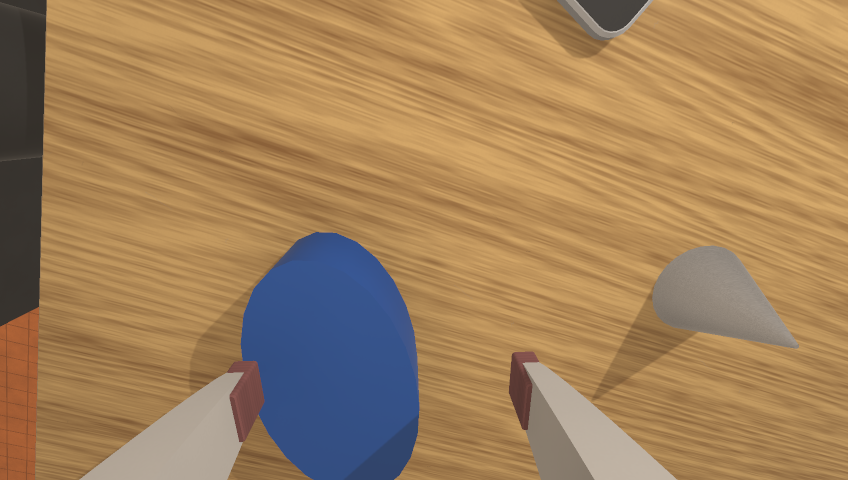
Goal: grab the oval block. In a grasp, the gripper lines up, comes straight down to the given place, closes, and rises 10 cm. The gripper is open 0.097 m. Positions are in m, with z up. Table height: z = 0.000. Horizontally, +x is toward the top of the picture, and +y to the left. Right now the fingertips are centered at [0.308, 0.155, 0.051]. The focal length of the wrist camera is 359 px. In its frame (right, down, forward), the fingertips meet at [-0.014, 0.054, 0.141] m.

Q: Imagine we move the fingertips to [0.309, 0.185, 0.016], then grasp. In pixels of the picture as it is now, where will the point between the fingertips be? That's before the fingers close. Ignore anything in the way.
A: [329, 328]

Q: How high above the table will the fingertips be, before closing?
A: 0.016 m

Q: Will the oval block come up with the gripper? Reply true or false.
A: true
